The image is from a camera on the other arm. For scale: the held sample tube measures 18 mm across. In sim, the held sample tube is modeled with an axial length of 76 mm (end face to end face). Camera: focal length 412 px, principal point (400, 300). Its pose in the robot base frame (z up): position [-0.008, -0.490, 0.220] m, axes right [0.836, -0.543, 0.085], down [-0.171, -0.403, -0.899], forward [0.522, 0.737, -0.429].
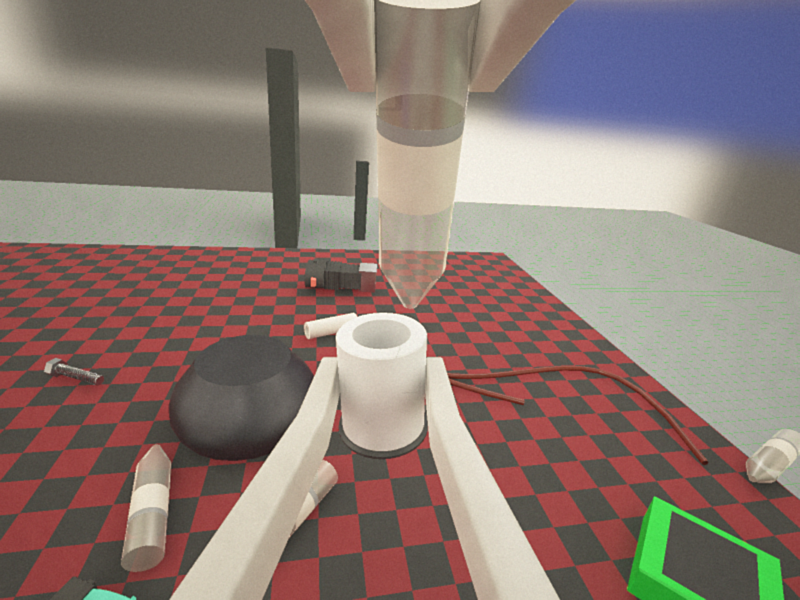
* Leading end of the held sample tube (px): (410, 303)
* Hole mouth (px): (381, 333)
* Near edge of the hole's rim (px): (380, 349)
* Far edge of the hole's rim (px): (382, 319)
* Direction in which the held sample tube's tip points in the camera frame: [-0.02, 0.69, 0.72]
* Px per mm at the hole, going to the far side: 1.6
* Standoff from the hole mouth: 10.6 mm
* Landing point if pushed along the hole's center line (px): (409, 333)
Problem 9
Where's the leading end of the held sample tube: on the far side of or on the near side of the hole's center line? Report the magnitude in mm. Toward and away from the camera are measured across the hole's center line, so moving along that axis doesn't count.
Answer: Near side, 0.3 mm
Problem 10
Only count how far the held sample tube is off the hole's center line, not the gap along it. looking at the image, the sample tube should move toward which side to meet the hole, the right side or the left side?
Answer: the left side
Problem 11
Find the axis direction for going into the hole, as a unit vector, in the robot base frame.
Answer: [0.07, -0.05, -1.00]
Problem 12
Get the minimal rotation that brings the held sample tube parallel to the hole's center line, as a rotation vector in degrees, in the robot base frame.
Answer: [-18, 10, -2]
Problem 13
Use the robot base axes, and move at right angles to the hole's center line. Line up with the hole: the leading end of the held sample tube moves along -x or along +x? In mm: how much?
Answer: -x, 7.3 mm
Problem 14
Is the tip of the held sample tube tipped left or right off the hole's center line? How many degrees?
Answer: Left, 1 deg
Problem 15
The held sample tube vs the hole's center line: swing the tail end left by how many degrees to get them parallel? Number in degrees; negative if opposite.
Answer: +1
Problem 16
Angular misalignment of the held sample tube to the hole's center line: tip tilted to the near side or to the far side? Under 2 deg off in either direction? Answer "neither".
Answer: Far side
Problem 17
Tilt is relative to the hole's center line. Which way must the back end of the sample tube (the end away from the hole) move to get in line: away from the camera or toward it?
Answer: Away from the camera
